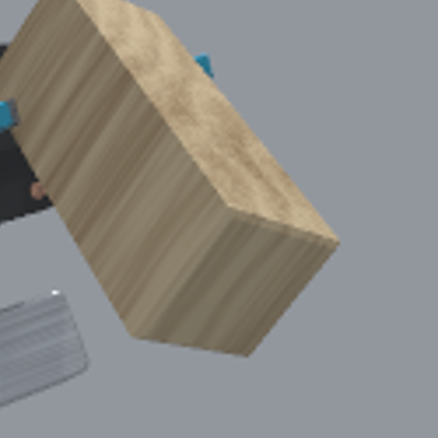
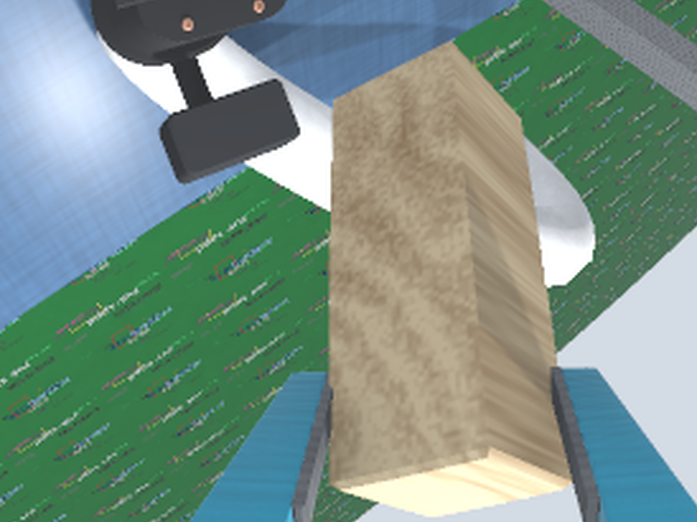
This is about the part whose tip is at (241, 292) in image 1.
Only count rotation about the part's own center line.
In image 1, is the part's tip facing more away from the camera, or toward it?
Toward
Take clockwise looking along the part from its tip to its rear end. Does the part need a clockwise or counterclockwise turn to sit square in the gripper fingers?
Counterclockwise
